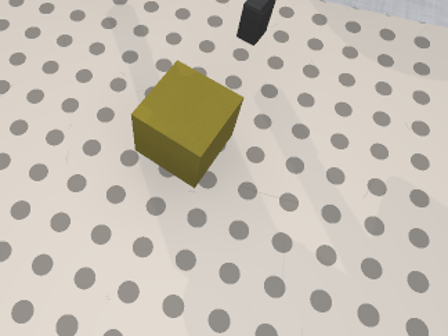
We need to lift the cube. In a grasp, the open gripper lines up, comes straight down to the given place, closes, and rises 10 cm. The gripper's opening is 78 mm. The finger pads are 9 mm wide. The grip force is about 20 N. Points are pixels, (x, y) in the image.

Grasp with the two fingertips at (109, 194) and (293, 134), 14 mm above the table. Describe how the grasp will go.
It slips out as the fingers close.
